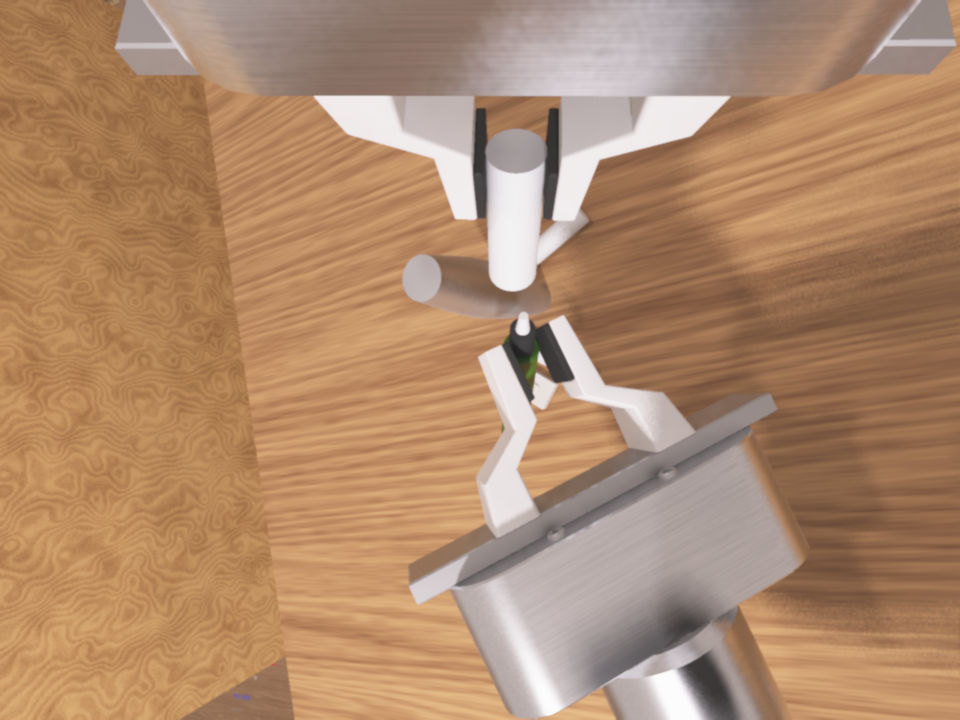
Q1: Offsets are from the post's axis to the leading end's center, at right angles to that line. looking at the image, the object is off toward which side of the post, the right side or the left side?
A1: the left side

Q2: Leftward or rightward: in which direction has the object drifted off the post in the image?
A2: Leftward

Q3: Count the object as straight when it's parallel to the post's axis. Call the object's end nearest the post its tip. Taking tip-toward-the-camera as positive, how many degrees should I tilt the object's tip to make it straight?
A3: -3 degrees

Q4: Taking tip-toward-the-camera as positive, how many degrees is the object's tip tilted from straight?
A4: 3 degrees

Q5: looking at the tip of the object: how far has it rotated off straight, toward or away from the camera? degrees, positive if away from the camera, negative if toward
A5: -3°

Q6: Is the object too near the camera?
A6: No
